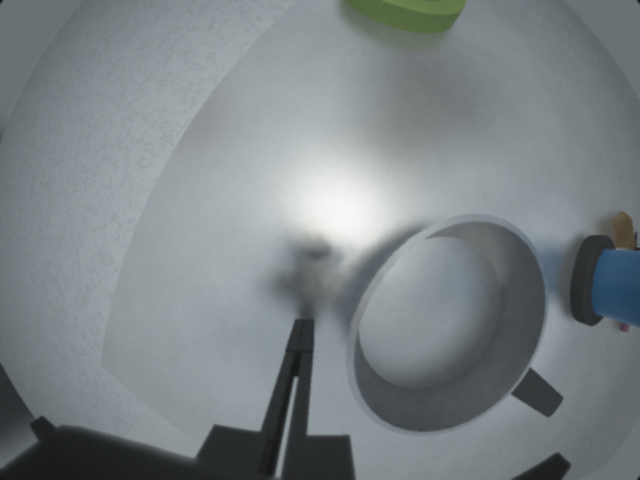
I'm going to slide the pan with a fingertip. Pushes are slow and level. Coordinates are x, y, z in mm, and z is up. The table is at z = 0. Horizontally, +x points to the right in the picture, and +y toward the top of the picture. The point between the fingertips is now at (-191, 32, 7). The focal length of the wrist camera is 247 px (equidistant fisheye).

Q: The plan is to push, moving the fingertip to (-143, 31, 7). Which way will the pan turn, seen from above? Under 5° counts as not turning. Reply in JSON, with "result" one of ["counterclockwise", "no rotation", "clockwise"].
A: {"result": "no rotation"}

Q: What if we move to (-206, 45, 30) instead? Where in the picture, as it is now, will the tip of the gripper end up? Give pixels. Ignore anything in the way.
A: (269, 321)

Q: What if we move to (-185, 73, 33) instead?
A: (313, 265)

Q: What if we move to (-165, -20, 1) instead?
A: (346, 395)

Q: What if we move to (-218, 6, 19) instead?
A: (258, 375)
